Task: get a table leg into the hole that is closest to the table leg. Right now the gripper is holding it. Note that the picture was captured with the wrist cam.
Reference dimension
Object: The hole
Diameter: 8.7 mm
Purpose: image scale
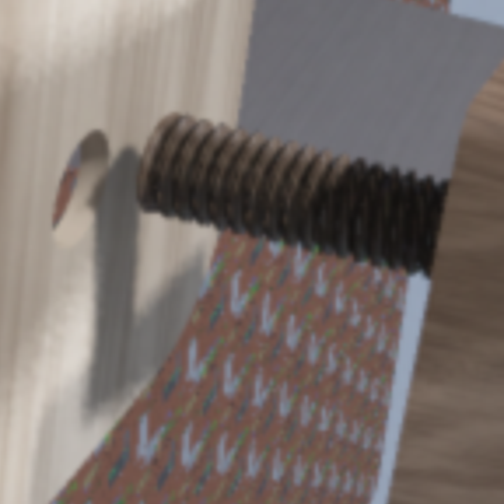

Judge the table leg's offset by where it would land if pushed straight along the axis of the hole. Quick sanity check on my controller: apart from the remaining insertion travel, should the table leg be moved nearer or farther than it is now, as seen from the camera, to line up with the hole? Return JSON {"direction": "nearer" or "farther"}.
{"direction": "nearer"}
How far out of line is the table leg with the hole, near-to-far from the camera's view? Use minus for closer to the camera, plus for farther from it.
+4.9 mm
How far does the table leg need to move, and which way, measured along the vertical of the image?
3.1 mm toward the bottom
